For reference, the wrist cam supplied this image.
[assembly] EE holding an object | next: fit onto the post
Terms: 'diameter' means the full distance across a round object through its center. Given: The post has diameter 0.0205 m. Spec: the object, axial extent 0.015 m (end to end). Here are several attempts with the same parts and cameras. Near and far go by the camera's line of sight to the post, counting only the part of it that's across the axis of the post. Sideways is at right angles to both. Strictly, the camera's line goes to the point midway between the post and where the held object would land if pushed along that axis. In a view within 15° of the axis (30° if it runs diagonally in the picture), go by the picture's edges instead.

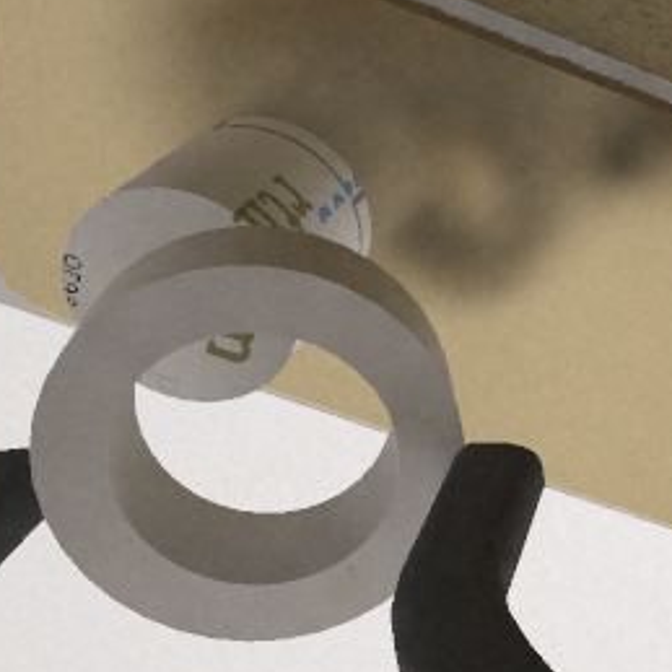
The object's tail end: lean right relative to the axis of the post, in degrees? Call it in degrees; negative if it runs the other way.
+7
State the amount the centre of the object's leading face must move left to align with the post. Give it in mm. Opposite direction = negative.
+11.1
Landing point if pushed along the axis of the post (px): (288, 375)

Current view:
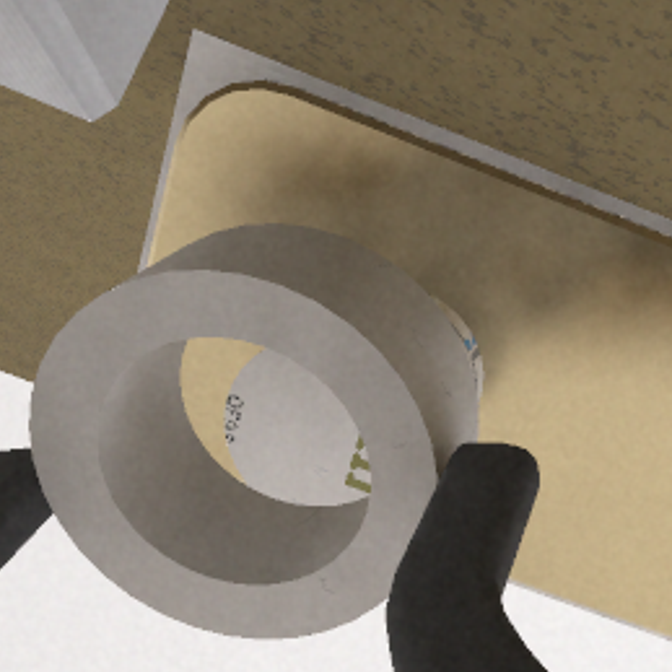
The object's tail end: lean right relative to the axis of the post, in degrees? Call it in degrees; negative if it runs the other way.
0
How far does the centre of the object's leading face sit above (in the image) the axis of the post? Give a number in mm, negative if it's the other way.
+8.1
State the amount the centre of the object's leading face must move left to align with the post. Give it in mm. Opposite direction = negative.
+3.1
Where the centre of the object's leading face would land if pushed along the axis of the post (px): (349, 357)

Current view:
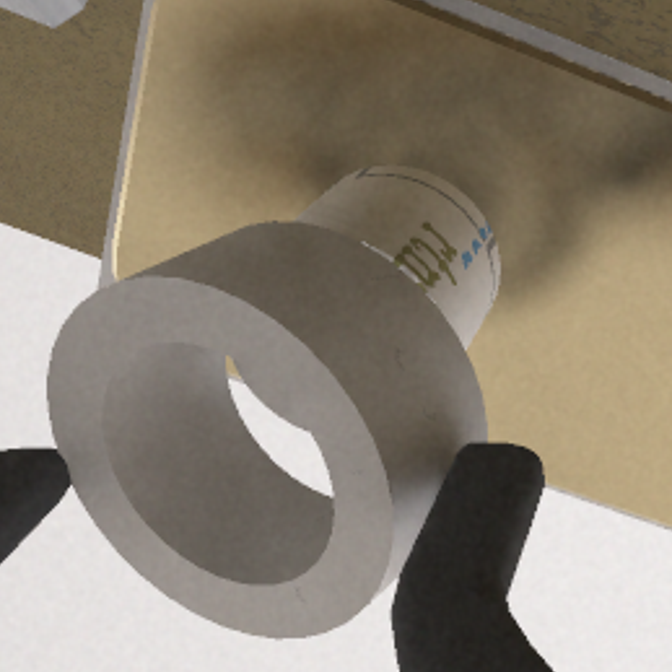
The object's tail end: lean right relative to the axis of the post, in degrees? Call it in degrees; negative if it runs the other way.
-13
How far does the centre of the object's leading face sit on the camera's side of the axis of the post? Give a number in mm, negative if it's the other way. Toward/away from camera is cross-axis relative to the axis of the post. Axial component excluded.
-0.8
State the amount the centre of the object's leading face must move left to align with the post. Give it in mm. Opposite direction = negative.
+2.3
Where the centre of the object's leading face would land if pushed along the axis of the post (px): (353, 362)

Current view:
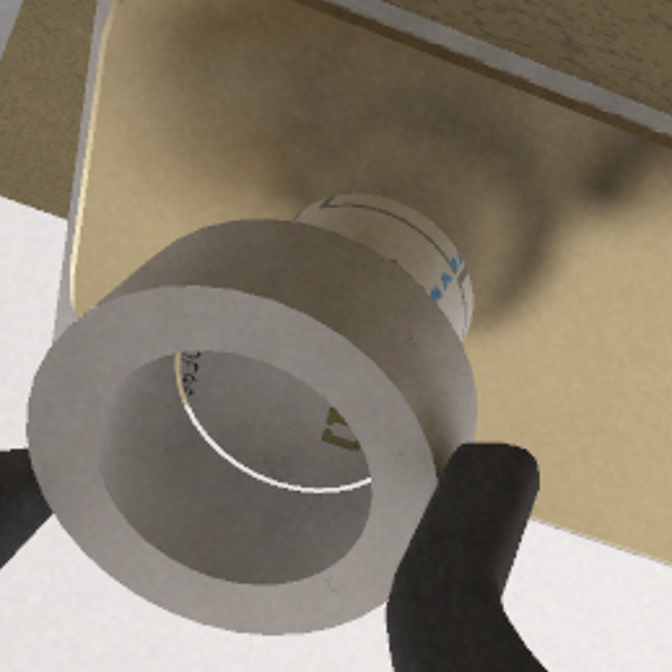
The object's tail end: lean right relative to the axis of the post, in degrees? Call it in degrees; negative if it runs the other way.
0
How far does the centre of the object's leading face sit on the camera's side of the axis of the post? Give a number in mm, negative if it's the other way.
0.0
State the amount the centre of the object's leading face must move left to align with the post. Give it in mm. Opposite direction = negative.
0.0
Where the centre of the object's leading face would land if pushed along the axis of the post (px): (299, 388)

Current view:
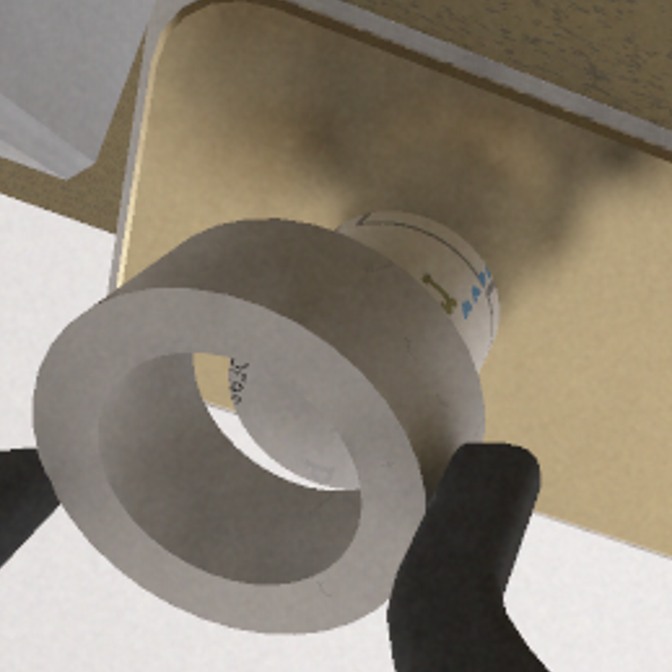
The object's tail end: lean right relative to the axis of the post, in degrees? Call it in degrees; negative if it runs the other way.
-4
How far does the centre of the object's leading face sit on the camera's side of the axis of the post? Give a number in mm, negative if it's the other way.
+3.3
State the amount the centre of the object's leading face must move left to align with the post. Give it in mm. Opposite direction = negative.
-2.5
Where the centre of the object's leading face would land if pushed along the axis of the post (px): (333, 356)

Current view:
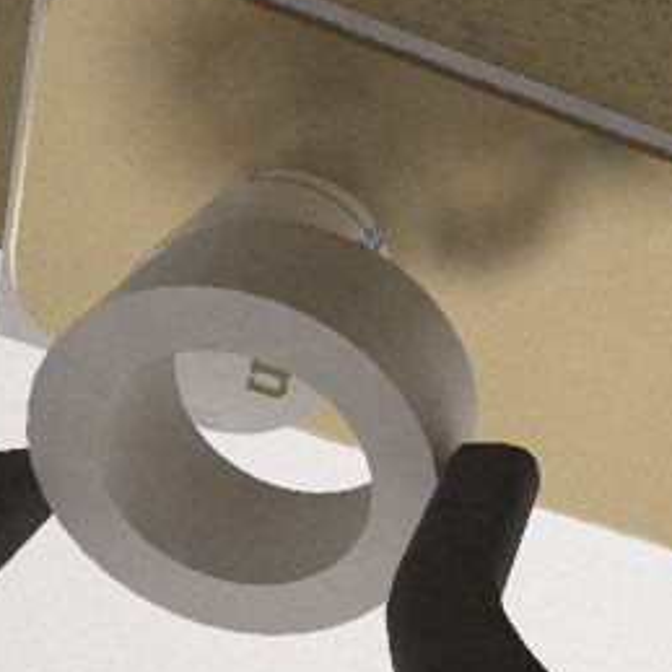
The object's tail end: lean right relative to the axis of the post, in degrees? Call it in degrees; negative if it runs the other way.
-2
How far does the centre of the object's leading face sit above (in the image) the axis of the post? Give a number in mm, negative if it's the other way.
+0.4
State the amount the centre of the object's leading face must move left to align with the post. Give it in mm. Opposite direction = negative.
+10.8
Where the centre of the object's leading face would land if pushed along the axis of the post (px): (337, 334)

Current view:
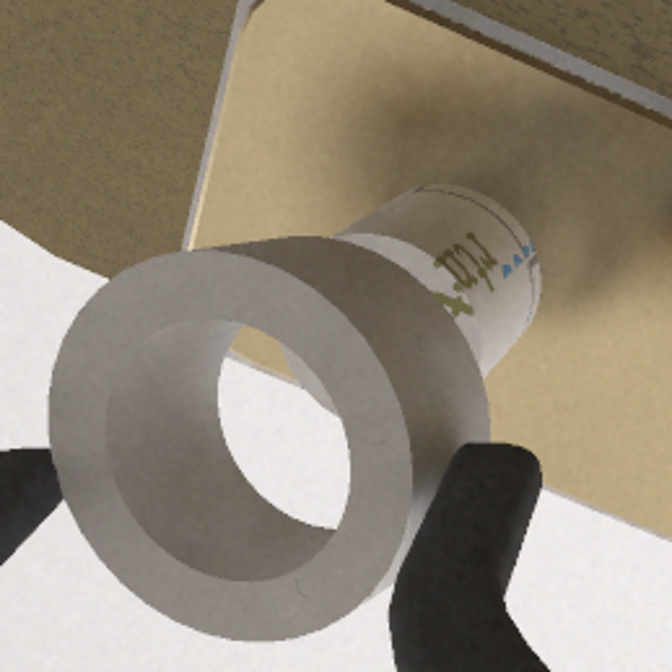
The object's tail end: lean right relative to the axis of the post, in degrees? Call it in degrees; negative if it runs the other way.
-6
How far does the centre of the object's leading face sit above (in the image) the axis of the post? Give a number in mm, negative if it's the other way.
-2.5
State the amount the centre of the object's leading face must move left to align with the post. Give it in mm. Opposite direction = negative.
+0.4
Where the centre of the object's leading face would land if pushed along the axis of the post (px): (385, 360)

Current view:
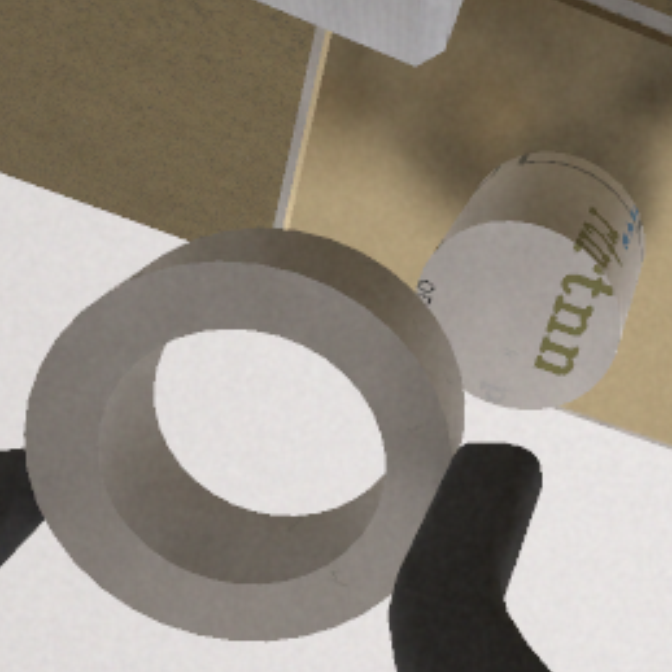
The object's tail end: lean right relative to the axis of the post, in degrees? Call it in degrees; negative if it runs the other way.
+2
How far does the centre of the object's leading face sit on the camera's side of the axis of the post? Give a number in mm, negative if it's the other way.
-10.4
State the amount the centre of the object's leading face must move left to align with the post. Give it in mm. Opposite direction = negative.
-14.1
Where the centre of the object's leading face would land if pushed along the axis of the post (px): (344, 322)
